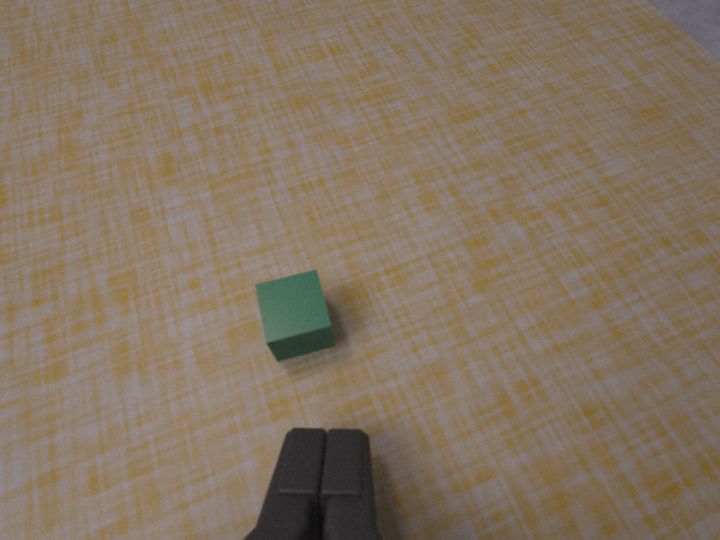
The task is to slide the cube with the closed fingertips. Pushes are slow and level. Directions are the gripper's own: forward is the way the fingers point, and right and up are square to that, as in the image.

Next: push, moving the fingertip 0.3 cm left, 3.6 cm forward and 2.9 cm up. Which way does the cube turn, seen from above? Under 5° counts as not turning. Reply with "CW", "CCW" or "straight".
CCW

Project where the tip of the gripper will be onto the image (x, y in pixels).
(325, 306)

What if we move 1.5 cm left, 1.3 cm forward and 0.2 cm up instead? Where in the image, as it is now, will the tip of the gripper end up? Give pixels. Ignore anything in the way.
(282, 415)

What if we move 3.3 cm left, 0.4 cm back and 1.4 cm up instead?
(197, 425)

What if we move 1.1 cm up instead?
(327, 425)

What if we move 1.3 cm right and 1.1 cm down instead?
(374, 485)

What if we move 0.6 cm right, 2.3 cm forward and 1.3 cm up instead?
(352, 369)
